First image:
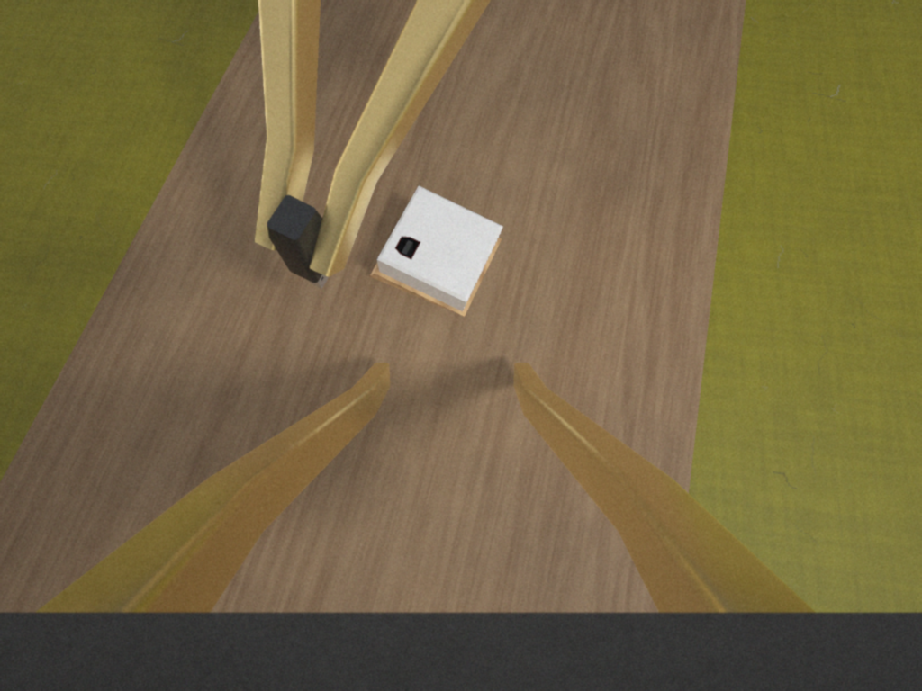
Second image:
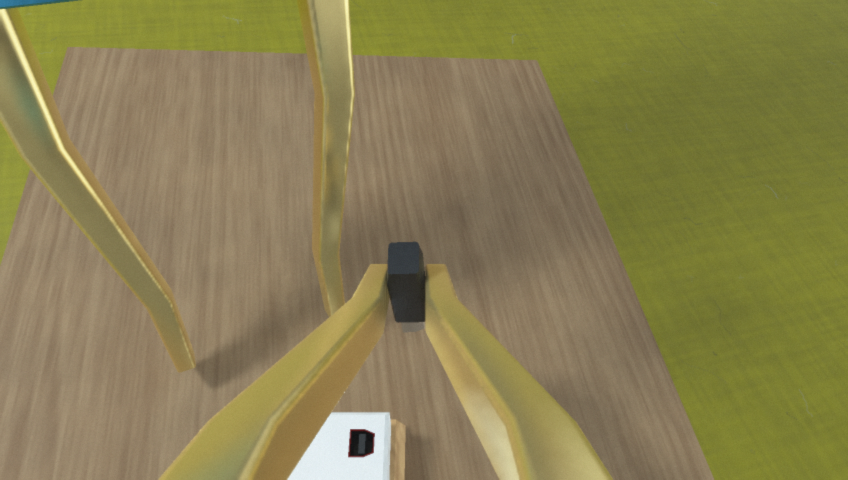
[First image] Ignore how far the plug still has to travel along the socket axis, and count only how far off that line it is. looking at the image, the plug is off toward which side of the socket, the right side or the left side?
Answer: the left side

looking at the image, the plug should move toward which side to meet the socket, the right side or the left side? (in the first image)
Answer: the right side

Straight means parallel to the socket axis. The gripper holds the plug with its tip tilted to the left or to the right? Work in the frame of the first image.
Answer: The tip is tilted to the left.

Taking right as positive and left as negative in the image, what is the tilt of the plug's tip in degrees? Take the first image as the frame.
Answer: -3°

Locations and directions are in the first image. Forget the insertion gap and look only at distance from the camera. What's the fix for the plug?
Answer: Move it away from the camera.

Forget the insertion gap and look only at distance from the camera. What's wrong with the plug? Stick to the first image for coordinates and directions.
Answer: Too close to the camera.
